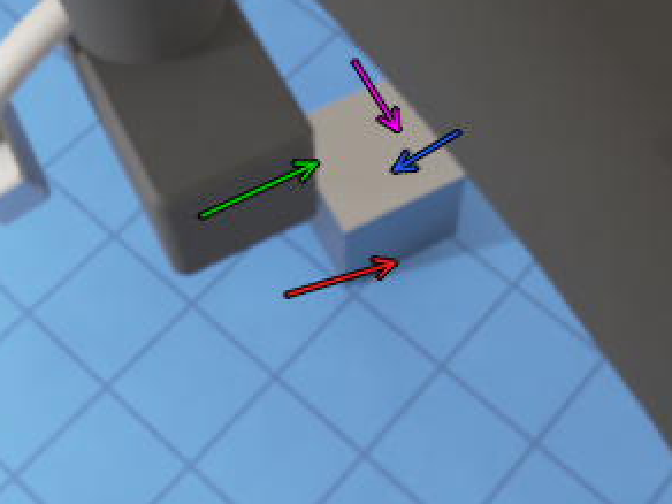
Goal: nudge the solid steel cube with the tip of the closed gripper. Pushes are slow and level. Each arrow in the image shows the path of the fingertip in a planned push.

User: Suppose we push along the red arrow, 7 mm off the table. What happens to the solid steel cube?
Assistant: It slides, and turns counterclockwise by about 20° (seen from above).
